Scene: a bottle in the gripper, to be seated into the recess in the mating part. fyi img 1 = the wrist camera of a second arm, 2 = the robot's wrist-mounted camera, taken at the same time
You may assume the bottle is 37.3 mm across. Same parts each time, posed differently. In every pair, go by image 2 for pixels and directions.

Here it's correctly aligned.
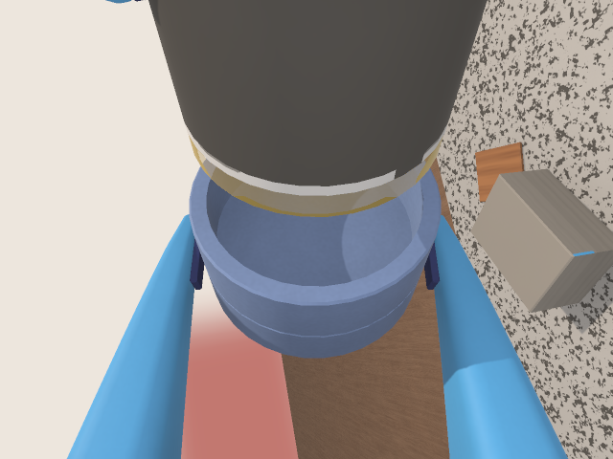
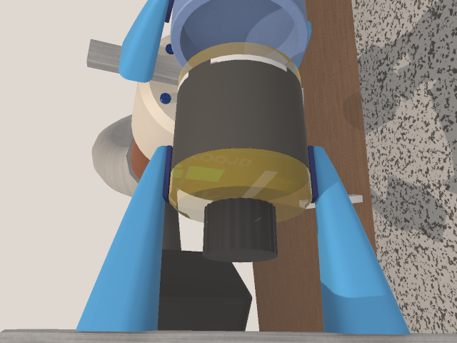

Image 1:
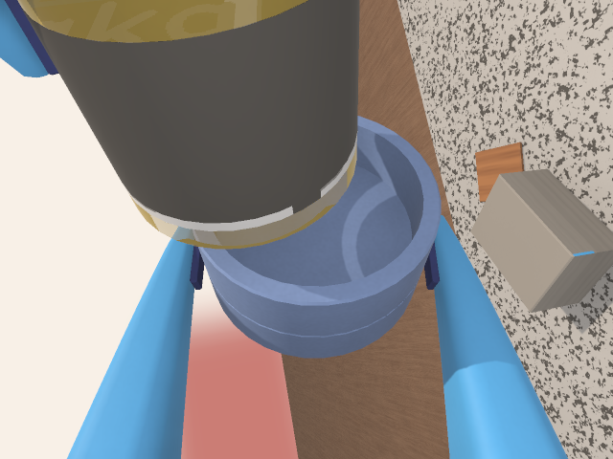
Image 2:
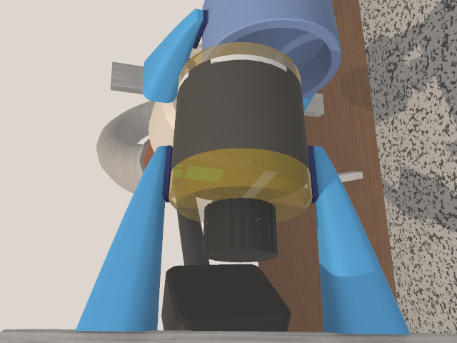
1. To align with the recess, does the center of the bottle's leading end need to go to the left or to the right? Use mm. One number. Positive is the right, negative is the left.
10

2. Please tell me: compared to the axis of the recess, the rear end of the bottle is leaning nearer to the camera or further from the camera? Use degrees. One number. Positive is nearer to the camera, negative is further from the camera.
4

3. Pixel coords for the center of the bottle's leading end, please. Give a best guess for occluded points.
[239, 82]

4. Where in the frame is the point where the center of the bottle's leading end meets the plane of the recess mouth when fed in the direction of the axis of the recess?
[238, 65]

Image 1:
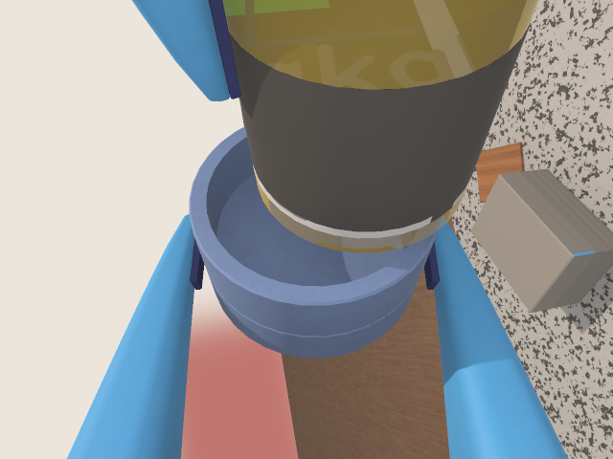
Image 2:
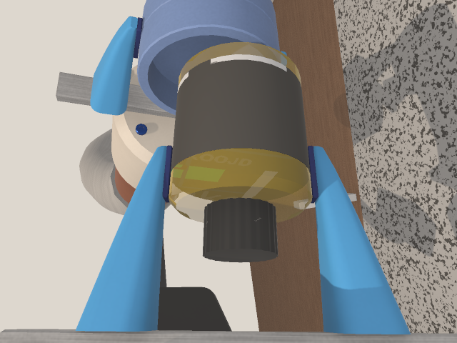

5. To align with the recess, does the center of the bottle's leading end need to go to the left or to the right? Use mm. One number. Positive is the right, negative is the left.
-9

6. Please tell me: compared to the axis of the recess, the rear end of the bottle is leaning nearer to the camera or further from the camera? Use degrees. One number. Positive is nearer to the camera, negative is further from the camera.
0

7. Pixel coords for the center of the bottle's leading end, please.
[239, 82]

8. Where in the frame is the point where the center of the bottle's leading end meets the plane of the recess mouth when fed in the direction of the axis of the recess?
[239, 80]

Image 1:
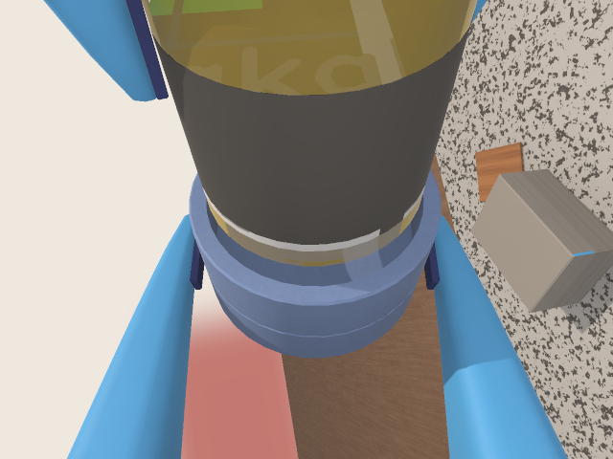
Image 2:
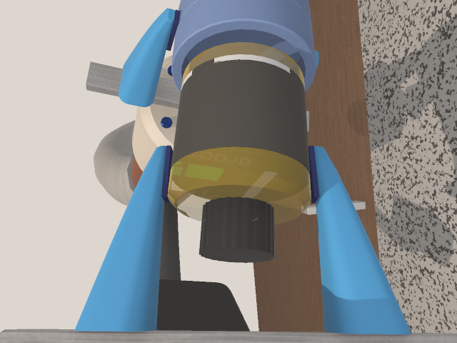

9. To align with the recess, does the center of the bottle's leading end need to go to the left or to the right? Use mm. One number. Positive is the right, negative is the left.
0

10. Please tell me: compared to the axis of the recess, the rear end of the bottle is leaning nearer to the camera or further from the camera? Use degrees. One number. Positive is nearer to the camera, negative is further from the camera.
0

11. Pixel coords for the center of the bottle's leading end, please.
[242, 83]

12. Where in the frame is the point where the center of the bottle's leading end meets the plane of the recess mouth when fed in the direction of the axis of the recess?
[243, 77]

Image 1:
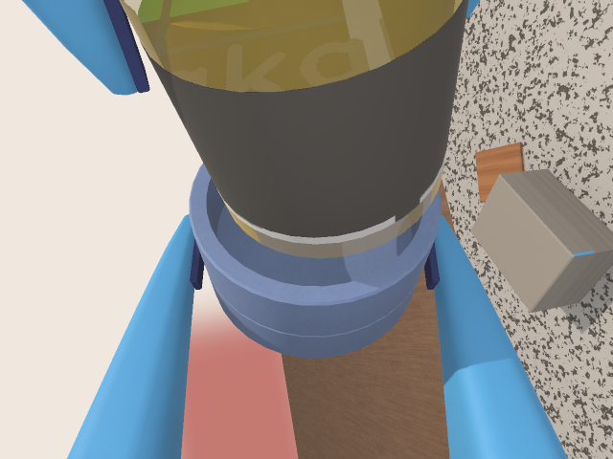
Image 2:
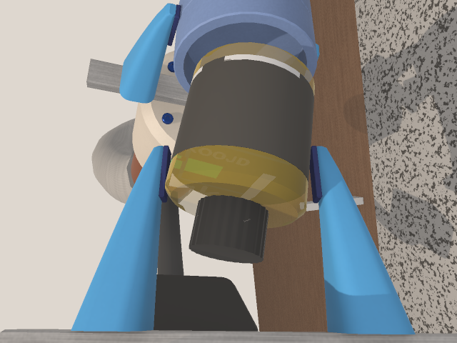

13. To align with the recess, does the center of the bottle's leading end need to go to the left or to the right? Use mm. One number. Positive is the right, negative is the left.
-3

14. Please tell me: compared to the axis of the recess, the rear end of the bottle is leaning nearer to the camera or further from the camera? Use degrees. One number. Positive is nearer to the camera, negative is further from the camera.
1

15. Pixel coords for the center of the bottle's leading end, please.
[253, 83]

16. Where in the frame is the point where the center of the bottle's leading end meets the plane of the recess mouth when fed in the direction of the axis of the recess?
[253, 72]

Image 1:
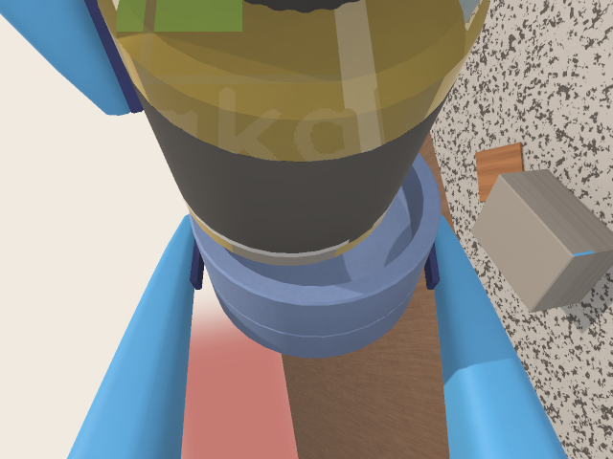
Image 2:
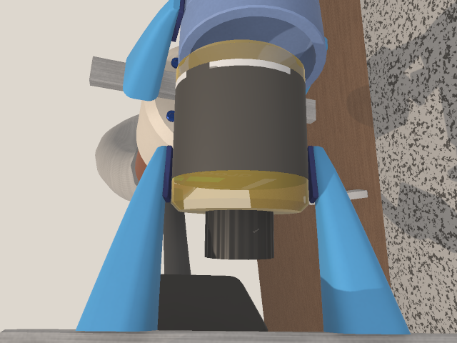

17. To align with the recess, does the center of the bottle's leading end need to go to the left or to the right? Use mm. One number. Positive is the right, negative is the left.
3

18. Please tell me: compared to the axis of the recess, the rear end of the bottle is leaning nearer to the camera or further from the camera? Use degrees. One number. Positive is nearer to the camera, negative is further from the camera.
-13

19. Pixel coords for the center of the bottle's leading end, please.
[239, 70]

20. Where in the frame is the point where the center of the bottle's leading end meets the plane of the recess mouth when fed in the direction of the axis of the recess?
[239, 60]
